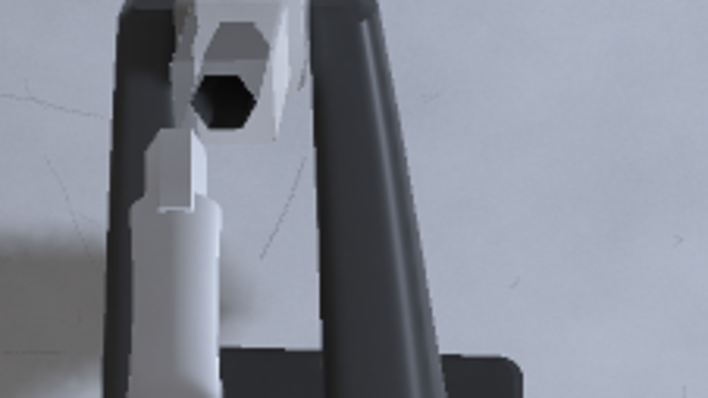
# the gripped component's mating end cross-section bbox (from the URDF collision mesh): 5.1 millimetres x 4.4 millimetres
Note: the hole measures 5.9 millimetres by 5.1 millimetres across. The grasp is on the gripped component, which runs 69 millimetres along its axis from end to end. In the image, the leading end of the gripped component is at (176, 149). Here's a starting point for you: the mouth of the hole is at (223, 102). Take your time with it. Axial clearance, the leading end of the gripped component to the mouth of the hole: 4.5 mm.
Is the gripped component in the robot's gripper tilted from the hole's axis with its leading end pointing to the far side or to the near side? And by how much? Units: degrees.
Far side, 2 deg
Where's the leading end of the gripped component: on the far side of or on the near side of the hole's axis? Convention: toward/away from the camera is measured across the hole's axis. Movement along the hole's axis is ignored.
Far side
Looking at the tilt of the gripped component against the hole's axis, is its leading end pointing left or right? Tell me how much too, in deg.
Left, 8 deg
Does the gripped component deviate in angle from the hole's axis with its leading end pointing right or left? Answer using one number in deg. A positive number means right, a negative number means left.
-8
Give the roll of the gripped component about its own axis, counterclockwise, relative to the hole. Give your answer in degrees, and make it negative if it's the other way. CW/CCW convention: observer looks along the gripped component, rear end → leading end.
-5
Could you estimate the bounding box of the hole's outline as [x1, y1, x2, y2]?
[191, 75, 255, 129]
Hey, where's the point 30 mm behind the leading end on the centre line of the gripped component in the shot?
(174, 346)
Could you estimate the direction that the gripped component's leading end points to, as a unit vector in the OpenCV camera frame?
[0.02, -0.58, 0.82]
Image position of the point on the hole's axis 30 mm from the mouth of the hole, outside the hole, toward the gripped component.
(172, 288)
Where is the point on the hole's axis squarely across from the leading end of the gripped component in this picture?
(216, 127)
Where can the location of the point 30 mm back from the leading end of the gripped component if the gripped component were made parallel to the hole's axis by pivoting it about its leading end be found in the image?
(116, 346)
